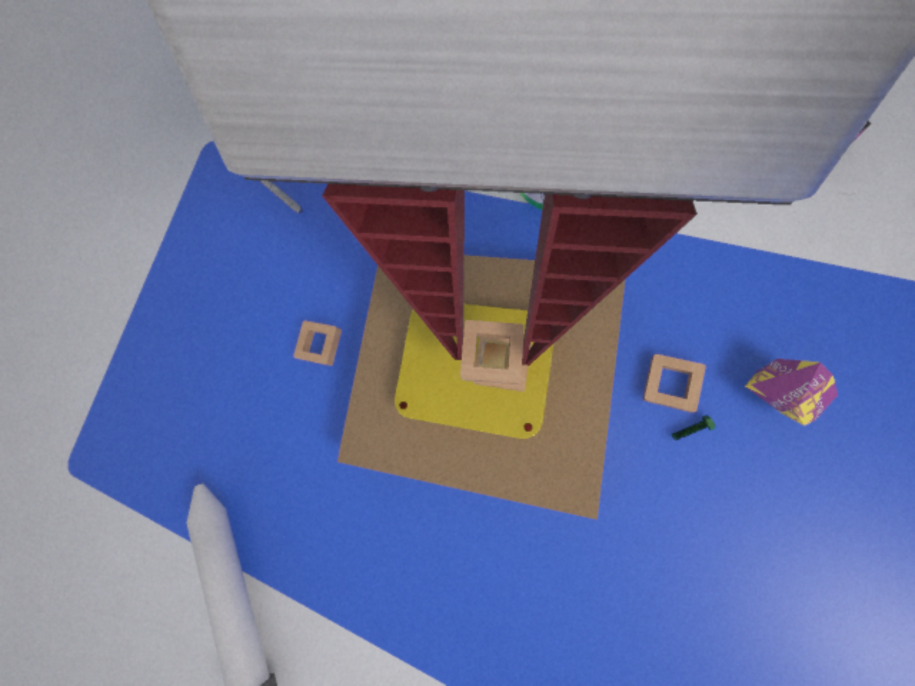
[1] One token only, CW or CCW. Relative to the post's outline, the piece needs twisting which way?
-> CW

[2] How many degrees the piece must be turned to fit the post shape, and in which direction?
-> 5° clockwise

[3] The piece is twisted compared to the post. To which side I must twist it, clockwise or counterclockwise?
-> Clockwise

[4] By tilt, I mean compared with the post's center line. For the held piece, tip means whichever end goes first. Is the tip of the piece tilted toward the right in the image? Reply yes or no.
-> no

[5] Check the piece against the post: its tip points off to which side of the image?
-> Left

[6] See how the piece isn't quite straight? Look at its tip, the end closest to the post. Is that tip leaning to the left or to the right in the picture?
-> Left
